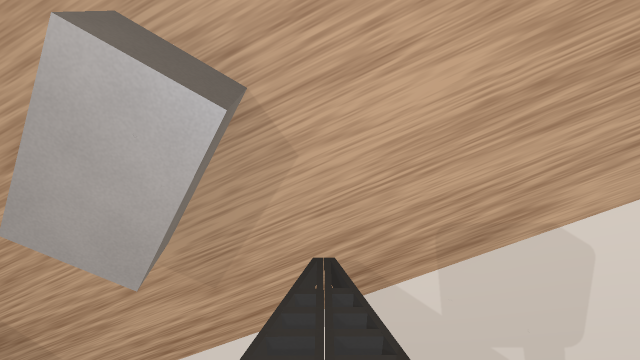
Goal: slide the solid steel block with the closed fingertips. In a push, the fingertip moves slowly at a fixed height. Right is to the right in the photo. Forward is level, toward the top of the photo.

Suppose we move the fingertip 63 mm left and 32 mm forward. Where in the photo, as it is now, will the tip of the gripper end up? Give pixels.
(85, 172)

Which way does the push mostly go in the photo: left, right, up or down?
left

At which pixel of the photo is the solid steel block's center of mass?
(126, 159)

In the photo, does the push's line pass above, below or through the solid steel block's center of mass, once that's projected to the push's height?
Below it

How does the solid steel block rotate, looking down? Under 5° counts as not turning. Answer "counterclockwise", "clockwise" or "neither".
clockwise

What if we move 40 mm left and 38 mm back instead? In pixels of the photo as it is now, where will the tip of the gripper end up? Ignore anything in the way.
(210, 350)

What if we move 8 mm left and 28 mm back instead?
(299, 331)

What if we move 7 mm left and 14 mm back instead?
(301, 300)

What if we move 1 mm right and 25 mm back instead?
(326, 326)
